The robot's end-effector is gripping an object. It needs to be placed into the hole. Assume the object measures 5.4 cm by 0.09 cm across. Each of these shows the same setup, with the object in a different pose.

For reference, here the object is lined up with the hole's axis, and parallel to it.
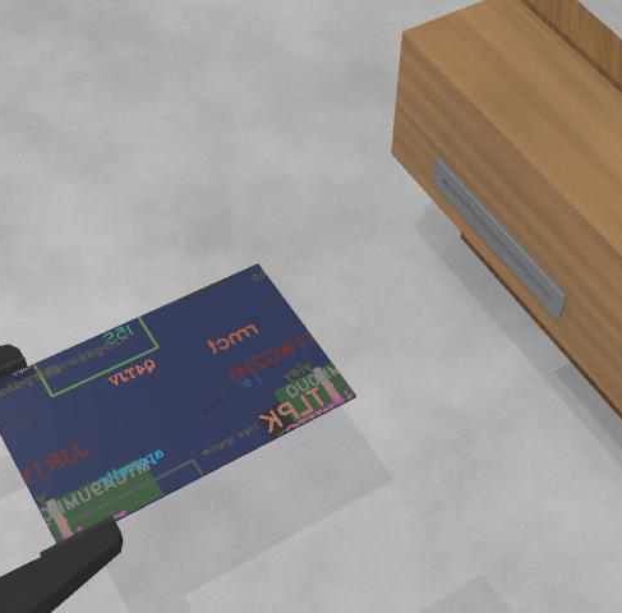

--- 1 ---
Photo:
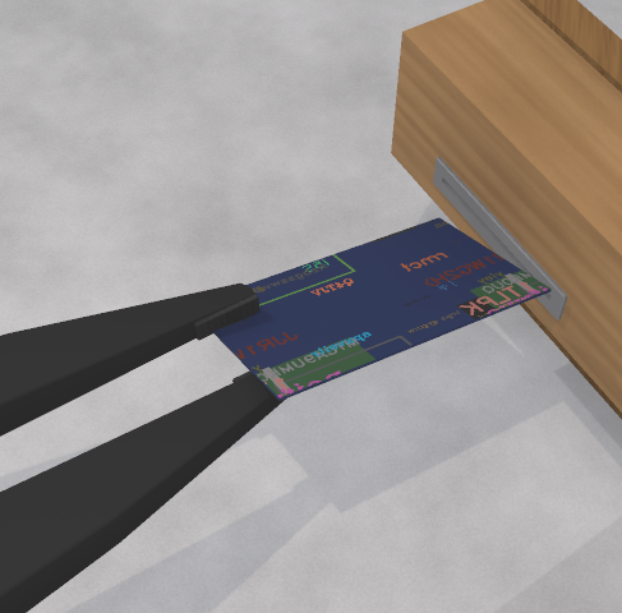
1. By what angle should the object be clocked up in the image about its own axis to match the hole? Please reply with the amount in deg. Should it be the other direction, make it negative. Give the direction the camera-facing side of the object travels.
-20.8

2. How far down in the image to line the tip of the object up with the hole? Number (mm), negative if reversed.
-4

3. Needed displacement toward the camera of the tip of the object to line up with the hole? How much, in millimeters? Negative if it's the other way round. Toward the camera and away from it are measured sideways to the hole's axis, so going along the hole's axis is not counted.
-9

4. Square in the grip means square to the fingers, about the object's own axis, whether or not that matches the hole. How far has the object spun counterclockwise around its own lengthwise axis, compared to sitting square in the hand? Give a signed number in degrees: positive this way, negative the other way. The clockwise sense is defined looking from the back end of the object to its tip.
+19.0
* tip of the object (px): [492, 252]
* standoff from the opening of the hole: 8 mm

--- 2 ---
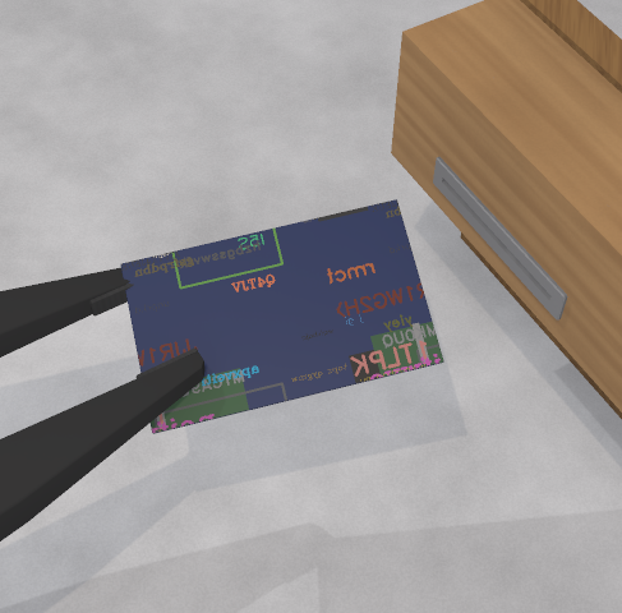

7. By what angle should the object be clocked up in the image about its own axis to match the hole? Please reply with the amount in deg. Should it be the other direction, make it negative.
+13.7

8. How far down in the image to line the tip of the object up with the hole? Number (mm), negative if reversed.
-2

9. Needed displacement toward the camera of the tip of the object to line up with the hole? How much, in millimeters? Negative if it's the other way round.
+3

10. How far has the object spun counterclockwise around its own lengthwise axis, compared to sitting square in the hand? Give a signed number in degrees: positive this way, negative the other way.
-12.3
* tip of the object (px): [419, 278]
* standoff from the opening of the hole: 27 mm

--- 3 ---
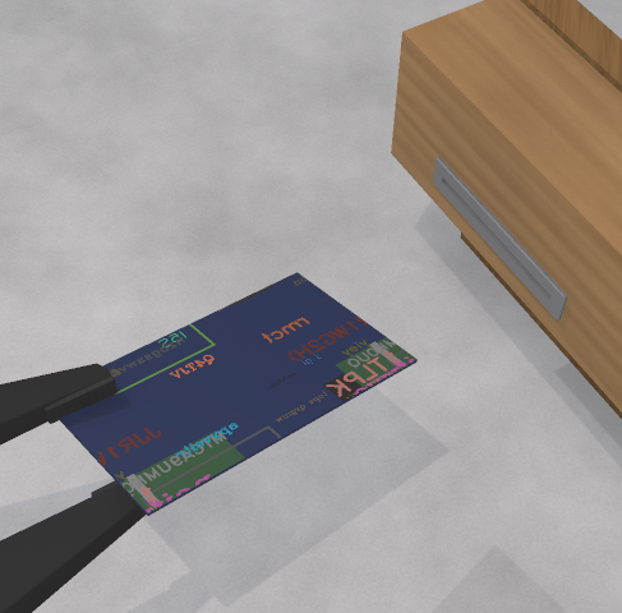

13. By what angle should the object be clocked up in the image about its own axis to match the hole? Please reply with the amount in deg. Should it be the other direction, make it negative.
-14.1

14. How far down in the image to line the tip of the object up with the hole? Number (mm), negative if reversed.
-3

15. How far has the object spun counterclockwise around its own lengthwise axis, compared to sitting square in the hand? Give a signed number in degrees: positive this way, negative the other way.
+14.5
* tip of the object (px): [354, 314]
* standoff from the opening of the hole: 52 mm

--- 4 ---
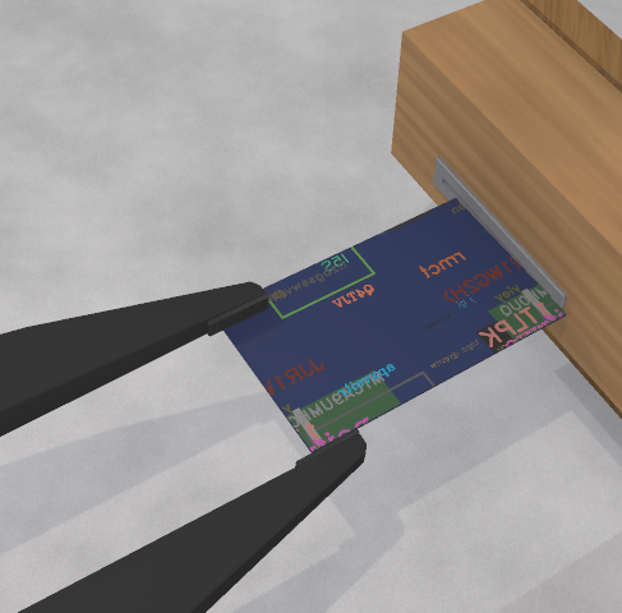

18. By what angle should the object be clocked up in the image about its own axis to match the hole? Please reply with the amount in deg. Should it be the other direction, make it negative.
-1.5

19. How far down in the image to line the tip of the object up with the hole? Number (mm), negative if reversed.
-7

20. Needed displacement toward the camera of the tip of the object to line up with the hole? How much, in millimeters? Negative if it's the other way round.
-7

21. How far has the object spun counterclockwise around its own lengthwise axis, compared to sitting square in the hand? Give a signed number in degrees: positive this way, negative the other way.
+7.9
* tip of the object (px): [509, 254]
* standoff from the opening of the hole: 2 mm

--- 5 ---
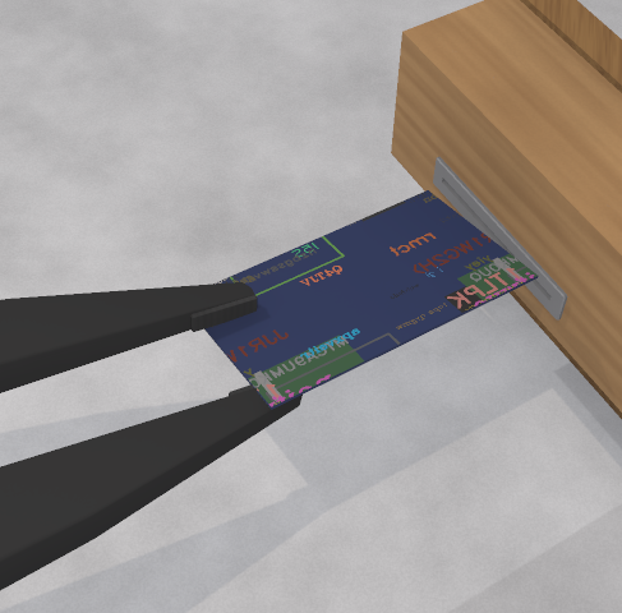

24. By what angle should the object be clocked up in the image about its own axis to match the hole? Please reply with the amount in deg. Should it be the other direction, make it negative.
-14.5

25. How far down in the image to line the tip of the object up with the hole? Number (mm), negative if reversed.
+3

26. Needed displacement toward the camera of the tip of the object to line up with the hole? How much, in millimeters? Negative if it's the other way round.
-8

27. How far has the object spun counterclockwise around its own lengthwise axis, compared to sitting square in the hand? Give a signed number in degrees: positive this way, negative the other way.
+14.4
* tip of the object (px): [480, 231]
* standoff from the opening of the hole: 8 mm

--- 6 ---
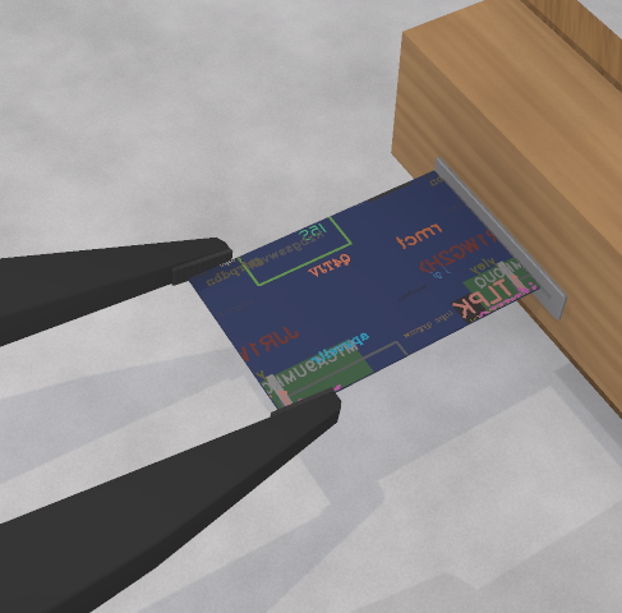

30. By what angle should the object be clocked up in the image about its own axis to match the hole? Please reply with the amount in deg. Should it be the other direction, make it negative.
0.0

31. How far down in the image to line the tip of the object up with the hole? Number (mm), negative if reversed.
+4

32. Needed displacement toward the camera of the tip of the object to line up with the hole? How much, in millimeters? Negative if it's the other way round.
-3

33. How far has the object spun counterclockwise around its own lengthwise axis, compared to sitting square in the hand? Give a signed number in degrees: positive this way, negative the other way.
0.0
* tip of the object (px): [485, 227]
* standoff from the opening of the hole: 3 mm

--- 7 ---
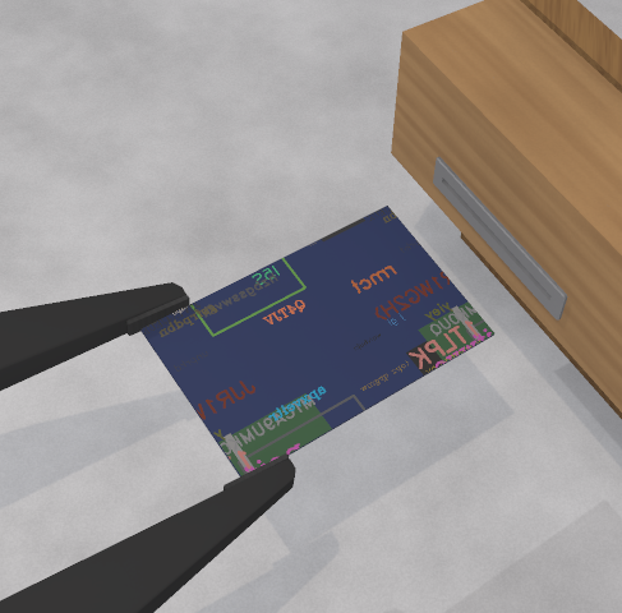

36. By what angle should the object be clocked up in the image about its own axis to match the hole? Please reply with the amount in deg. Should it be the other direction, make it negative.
+6.3

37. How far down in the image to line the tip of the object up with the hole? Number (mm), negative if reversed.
-1

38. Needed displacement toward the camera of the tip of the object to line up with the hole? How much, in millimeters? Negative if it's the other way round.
+2

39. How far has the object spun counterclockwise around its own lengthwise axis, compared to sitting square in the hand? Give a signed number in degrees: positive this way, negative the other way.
0.0
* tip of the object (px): [439, 268]
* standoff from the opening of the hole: 20 mm
